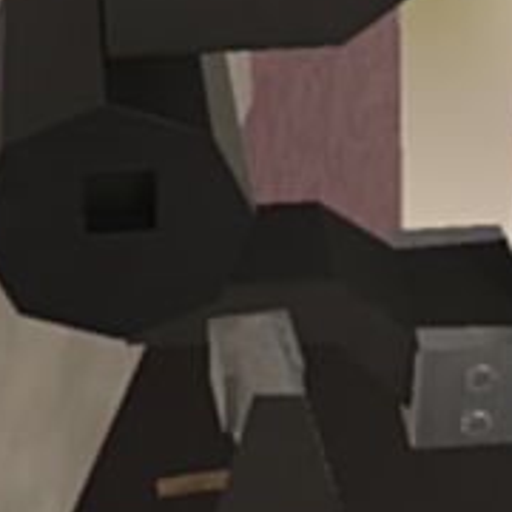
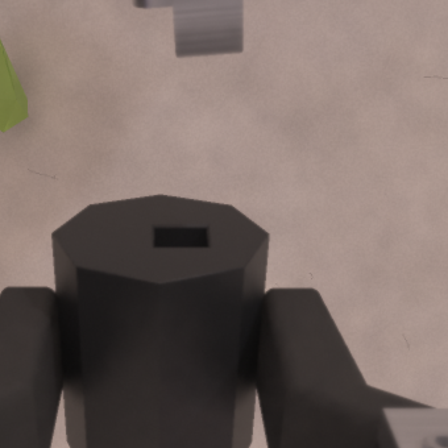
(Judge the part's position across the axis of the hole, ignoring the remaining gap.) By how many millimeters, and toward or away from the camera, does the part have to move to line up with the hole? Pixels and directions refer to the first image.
2 mm away from the camera.
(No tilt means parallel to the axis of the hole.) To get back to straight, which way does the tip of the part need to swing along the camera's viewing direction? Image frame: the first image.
Away from the camera
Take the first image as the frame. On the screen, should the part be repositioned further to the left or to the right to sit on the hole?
It should be repositioned further to the left.
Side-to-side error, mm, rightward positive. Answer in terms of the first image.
12 mm
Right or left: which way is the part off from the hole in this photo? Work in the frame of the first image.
It's off to the right.
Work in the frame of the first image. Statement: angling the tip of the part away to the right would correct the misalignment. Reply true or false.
true
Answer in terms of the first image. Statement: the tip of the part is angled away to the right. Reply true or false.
false
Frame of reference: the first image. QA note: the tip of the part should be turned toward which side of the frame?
Right
